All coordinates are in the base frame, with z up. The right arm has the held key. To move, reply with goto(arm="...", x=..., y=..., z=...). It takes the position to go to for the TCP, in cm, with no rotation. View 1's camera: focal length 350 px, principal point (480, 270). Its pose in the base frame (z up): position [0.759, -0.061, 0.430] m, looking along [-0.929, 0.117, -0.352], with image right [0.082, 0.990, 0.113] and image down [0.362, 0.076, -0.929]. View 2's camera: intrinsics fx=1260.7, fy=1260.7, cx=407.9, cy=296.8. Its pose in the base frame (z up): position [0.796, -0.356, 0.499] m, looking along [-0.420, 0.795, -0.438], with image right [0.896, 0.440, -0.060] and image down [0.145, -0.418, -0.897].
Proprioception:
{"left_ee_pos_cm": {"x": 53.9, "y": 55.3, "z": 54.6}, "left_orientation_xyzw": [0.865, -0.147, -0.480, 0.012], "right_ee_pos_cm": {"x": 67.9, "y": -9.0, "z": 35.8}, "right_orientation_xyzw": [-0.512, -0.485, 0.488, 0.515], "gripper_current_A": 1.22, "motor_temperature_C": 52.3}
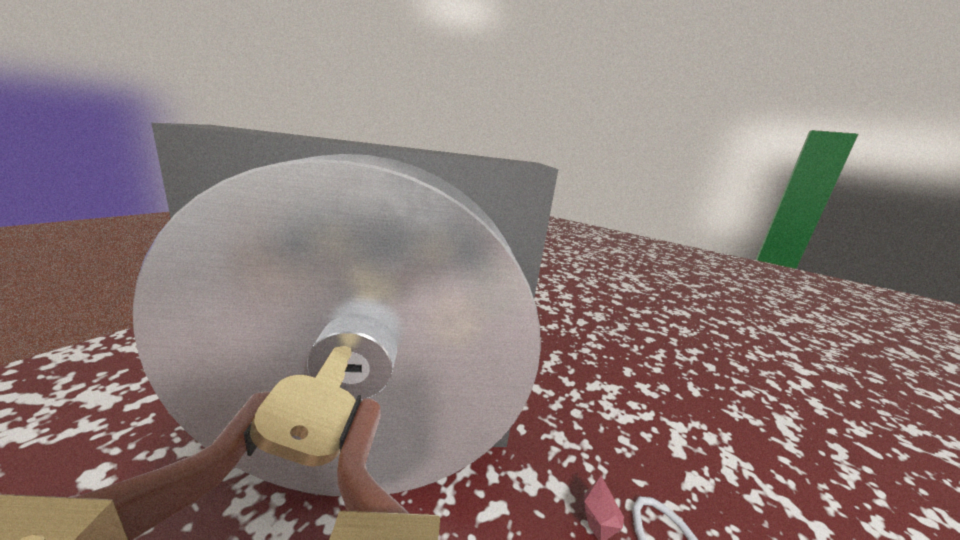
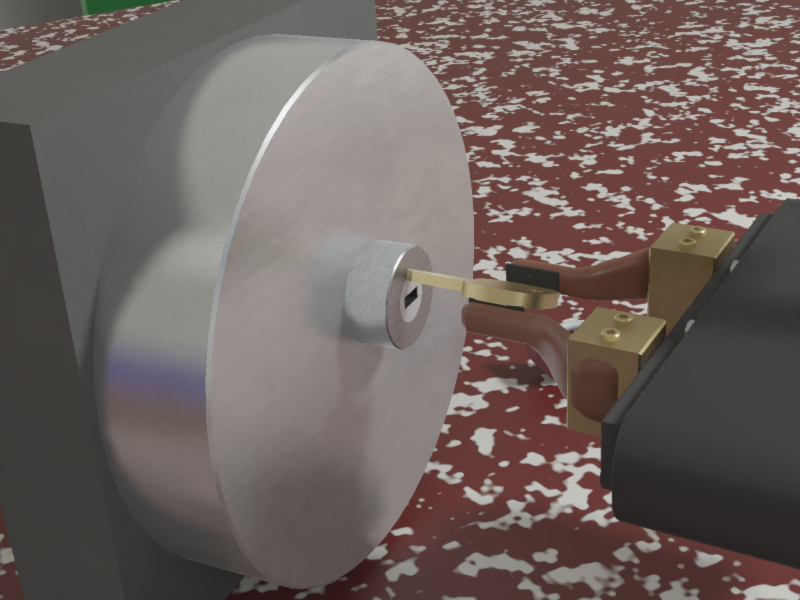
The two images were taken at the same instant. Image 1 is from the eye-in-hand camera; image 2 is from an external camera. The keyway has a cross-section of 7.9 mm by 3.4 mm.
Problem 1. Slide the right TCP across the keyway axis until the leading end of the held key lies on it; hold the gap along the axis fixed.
goto(arm="right", x=67.9, y=-8.9, z=35.1)
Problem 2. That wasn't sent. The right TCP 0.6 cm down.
goto(arm="right", x=67.9, y=-9.0, z=35.2)
